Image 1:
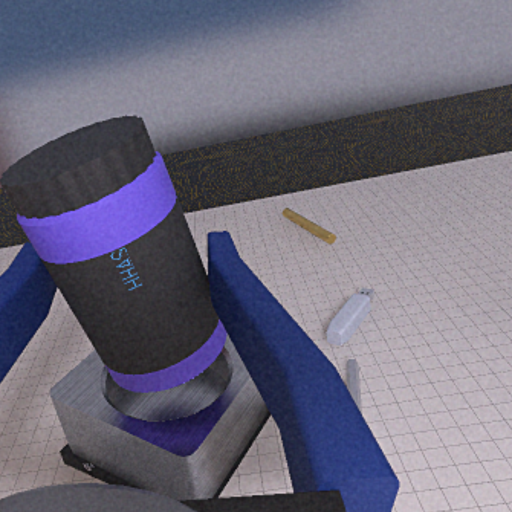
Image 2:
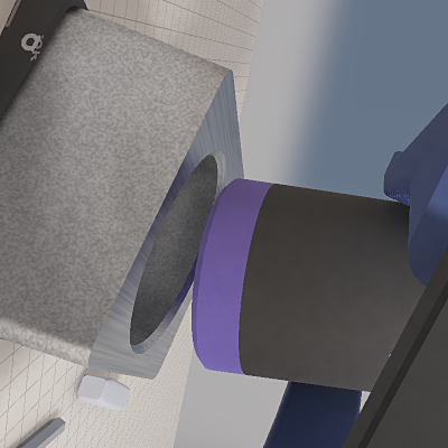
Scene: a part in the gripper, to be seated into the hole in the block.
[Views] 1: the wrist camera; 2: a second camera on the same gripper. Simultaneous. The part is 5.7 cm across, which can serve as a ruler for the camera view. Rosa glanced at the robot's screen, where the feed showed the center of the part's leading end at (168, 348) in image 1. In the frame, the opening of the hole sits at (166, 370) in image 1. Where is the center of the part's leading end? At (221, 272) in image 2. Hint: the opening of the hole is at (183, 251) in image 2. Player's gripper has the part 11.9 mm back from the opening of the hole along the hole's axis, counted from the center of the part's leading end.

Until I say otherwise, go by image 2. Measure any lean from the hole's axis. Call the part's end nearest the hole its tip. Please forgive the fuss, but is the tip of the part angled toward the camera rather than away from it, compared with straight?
No
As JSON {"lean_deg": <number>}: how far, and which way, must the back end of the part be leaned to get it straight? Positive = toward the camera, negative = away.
{"lean_deg": -5}
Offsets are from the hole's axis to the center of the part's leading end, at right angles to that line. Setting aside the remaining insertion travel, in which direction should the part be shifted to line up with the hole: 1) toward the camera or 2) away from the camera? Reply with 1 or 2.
1
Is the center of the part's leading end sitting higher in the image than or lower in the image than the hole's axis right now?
lower
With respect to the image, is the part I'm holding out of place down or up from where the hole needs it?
down
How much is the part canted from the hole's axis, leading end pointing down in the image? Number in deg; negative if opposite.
12
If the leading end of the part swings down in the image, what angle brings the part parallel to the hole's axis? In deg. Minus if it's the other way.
-12
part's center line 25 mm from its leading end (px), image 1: (148, 306)
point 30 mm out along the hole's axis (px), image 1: (157, 319)
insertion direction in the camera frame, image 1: [0.09, 0.81, 0.58]
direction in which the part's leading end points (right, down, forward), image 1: [0.32, 0.77, 0.56]
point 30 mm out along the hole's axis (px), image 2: (280, 287)
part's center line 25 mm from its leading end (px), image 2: (304, 284)
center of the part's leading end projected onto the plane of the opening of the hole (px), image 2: (182, 258)
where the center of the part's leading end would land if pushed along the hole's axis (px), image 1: (172, 367)
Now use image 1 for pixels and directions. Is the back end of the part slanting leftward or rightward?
It slants leftward.
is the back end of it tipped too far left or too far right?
left
